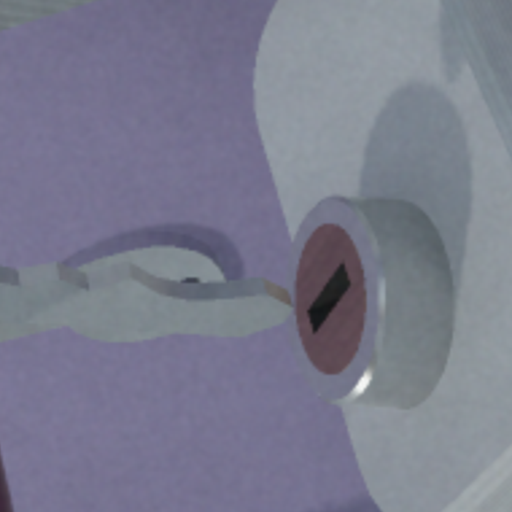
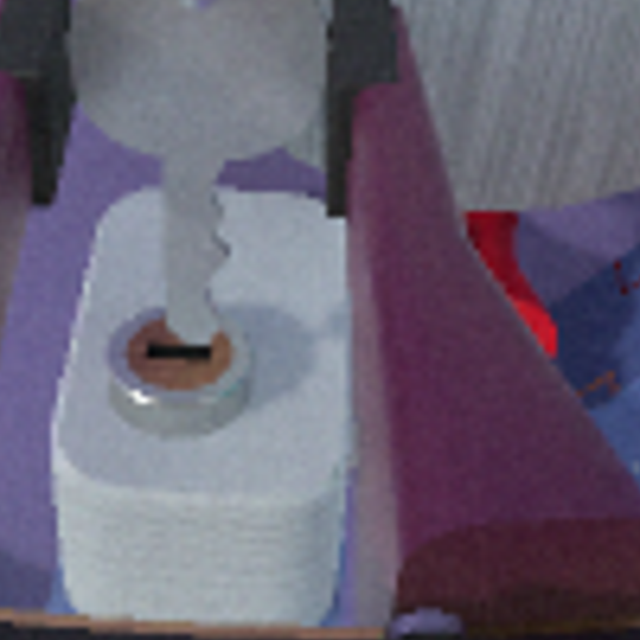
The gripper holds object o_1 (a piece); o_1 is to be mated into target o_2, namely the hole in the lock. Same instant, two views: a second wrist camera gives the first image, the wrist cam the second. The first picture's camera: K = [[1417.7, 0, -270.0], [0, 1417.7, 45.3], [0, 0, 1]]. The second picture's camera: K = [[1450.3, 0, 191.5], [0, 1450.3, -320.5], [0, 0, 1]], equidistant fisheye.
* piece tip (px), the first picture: (285, 306)
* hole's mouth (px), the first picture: (328, 298)
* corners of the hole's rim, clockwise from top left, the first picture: (343, 260), (351, 285), (314, 335), (307, 311)
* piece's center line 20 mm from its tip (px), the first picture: (63, 291)
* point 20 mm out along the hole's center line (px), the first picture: (114, 283)
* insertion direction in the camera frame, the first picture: [1.00, 0.07, 0.05]
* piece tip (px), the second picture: (197, 339)
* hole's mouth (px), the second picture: (179, 352)
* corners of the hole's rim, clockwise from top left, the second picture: (147, 343), (213, 347), (211, 361), (145, 357)
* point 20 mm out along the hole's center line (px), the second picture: (178, 239)
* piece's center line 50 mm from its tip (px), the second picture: (198, 7)
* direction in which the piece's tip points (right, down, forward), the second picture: [0.00, 0.94, 0.34]
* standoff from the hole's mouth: 6 mm
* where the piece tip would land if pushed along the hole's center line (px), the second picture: (197, 369)
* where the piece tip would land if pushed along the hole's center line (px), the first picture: (348, 310)
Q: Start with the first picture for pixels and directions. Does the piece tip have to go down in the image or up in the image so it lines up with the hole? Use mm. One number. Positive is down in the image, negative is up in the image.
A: -1
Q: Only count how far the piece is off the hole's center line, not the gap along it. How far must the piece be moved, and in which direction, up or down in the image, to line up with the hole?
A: 1 mm up
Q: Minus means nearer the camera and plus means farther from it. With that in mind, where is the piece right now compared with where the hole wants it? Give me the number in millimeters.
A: -4 mm
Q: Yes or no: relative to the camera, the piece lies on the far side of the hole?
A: No
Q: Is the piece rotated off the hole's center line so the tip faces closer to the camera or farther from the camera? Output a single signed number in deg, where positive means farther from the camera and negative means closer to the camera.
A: 0.0
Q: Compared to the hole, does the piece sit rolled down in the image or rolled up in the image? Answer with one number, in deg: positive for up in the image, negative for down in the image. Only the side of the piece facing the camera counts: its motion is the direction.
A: 2.1
